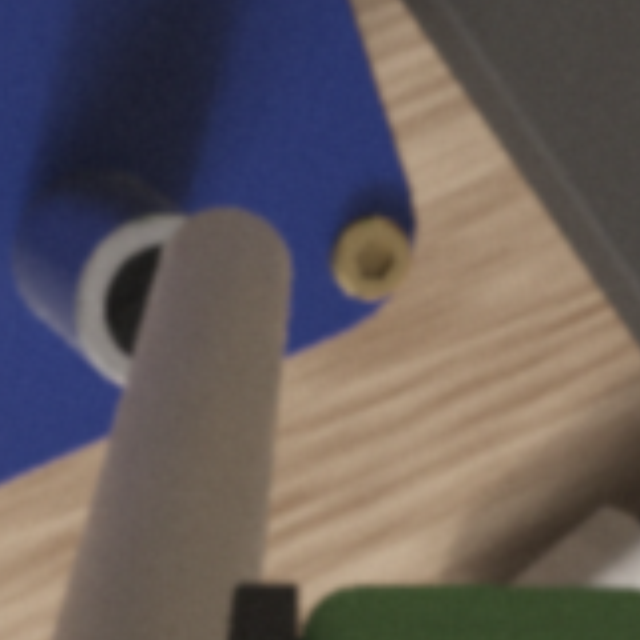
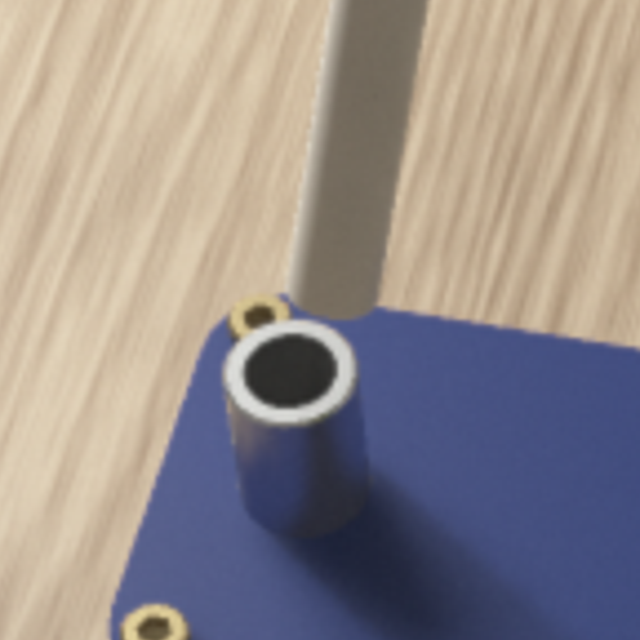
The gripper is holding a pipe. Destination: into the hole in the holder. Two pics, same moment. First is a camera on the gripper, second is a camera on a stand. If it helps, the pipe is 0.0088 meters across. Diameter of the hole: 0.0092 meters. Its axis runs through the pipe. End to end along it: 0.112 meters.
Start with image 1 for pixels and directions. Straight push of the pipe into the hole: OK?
Not yet. Tilt the pipe's rear end 21 deg to the right, pivoting on its tip. Shift the pipe 5.9 mm toward the bottom of the picture. Then guide it straight in.
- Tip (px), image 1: (225, 272)
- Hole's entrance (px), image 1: (164, 304)
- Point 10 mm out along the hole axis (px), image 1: (206, 337)
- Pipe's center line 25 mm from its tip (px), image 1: (207, 367)
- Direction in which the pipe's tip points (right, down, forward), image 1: [-0.01, -0.20, 0.98]
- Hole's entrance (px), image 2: (290, 371)
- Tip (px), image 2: (332, 292)
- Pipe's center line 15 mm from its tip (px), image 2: (353, 159)
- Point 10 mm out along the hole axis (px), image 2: (282, 307)
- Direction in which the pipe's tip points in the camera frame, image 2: [-0.19, 0.83, 0.53]
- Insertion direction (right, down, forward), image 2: [-0.02, 0.63, 0.78]
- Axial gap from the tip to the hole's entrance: 15.7 mm
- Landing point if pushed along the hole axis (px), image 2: (343, 391)
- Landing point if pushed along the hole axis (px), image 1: (157, 225)
